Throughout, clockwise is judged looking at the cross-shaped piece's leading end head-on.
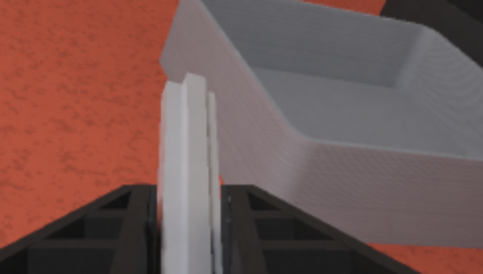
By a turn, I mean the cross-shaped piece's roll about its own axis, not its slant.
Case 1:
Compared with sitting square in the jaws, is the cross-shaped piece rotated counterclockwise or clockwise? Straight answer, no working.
counterclockwise

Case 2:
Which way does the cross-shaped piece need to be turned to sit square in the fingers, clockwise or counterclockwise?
clockwise
